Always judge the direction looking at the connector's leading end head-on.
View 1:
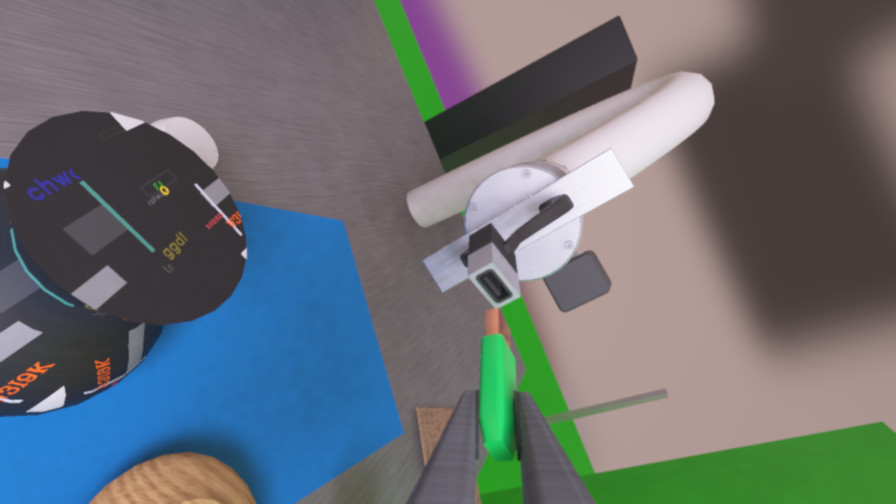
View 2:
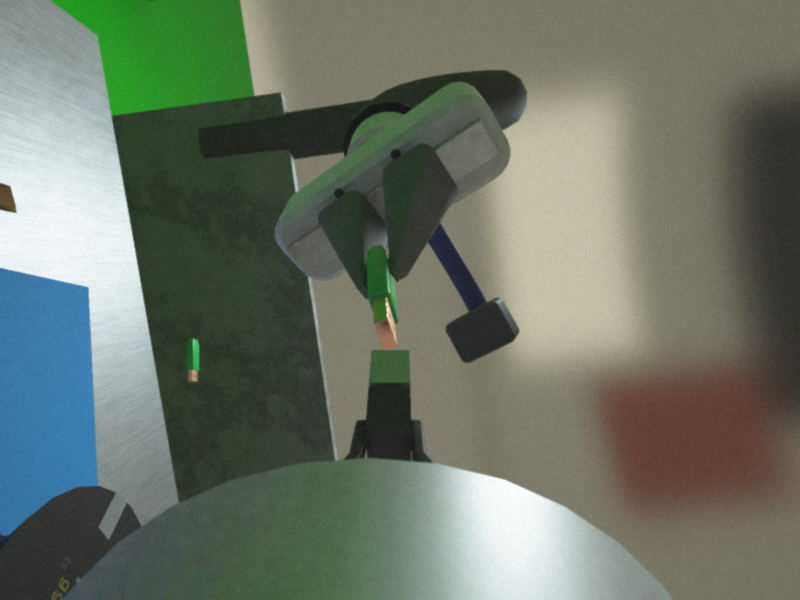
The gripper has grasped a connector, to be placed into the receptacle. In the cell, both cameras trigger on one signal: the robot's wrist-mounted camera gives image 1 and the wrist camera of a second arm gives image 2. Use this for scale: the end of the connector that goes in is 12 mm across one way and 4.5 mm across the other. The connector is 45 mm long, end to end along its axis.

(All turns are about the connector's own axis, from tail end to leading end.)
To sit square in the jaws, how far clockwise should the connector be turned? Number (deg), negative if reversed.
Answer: -21
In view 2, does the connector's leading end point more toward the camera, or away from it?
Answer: toward
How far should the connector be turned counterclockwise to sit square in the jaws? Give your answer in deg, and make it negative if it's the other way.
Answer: +21
